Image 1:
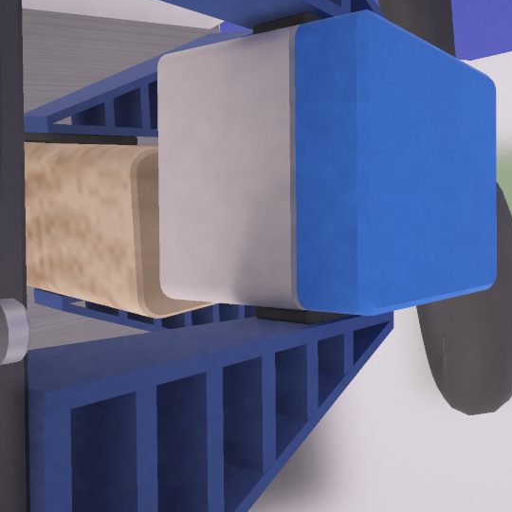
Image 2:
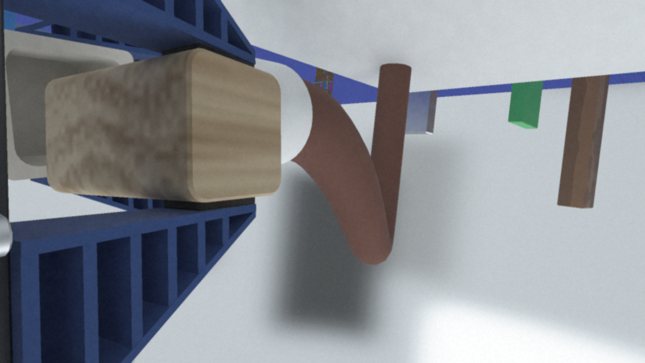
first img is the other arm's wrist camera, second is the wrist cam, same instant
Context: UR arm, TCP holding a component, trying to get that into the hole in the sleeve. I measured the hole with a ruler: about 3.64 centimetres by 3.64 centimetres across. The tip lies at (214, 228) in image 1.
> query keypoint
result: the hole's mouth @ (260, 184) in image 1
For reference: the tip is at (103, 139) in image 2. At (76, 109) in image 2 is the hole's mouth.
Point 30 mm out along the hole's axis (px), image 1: (169, 188)
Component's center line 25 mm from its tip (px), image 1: (142, 218)
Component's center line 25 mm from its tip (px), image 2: (153, 136)
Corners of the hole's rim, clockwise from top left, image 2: (3, 42), (124, 60), (129, 158), (16, 168)
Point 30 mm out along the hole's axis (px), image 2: (131, 111)
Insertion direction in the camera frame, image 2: [-0.87, -0.11, 0.47]
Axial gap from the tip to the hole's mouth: 13 mm
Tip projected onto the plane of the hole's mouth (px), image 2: (82, 136)
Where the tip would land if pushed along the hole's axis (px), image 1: (256, 228)

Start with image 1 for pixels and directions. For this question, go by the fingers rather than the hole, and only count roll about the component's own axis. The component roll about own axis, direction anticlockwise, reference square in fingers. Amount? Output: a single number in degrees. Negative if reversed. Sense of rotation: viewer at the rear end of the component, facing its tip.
0

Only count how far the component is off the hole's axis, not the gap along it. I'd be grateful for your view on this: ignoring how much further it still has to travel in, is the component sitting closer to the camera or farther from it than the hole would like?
closer

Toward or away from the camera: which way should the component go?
Away from the camera

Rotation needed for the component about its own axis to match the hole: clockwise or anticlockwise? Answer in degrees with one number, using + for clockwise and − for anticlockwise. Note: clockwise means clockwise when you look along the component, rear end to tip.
-6

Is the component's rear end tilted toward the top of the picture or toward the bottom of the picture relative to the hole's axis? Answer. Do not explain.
Up

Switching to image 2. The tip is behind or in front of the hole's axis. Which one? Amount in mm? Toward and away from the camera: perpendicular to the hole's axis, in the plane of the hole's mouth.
2 mm behind

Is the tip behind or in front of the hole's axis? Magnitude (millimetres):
2 mm behind
